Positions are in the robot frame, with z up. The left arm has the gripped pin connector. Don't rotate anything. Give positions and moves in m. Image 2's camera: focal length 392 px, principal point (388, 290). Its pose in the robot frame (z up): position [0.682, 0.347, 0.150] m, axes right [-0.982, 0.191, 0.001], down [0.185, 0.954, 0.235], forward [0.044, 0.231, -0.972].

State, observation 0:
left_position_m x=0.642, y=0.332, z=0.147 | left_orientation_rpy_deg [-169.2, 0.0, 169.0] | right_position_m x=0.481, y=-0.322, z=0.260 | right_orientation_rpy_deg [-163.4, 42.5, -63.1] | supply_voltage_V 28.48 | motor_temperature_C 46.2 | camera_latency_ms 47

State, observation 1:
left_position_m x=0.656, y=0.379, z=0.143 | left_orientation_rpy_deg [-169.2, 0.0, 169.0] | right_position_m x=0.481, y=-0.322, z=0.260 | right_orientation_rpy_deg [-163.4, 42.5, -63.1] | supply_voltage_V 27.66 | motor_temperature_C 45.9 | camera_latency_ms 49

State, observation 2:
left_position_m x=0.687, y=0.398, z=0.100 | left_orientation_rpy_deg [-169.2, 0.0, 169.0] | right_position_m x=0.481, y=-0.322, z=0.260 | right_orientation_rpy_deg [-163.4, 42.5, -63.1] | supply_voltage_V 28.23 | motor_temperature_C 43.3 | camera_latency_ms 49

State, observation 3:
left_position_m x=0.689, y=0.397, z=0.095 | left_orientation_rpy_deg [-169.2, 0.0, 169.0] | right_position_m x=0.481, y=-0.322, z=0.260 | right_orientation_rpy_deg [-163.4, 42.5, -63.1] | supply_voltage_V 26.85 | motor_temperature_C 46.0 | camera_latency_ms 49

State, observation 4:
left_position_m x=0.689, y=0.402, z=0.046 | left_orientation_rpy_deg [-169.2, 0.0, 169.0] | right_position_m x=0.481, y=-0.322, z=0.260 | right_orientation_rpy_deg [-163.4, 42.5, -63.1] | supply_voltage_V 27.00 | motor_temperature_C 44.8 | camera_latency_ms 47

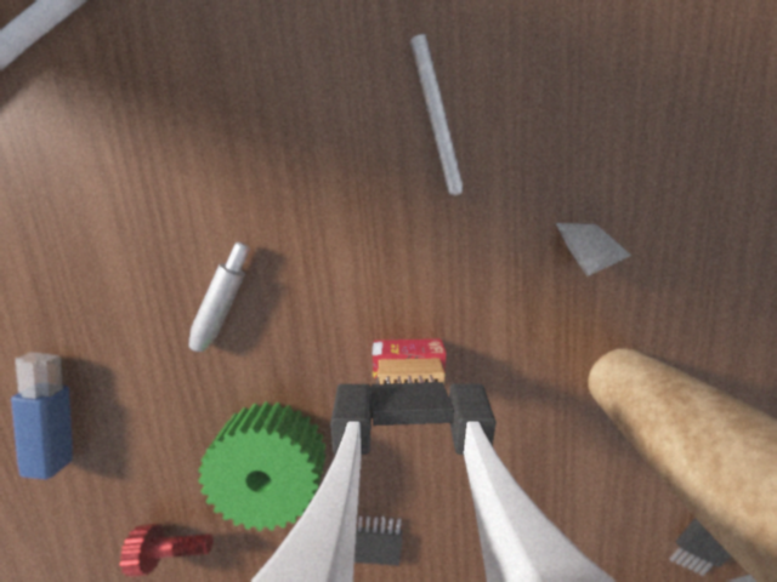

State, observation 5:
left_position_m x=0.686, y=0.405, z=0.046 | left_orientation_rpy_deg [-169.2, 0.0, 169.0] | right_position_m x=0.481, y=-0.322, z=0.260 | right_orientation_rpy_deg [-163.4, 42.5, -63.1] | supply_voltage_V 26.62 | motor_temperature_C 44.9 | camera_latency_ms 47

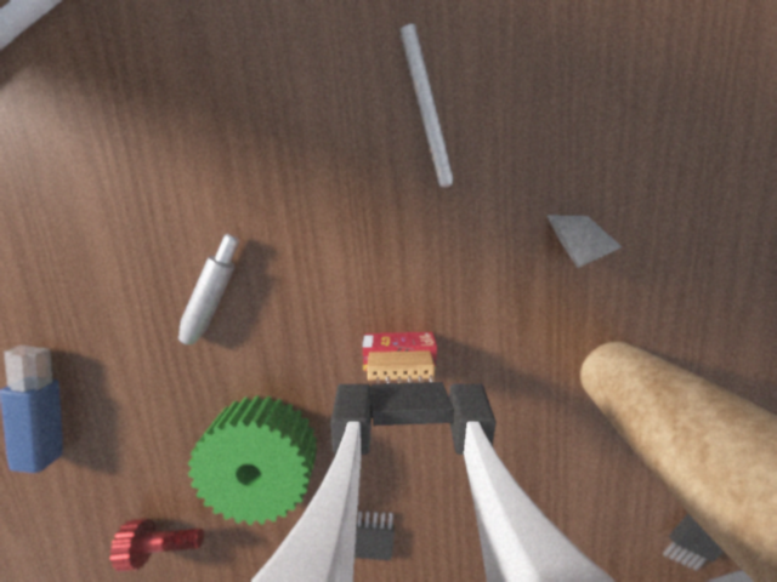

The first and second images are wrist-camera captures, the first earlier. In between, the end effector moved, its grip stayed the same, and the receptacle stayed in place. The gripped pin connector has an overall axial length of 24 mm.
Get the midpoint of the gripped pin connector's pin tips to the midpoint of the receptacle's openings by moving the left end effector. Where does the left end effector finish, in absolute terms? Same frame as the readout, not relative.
x=0.687, y=0.405, z=0.042
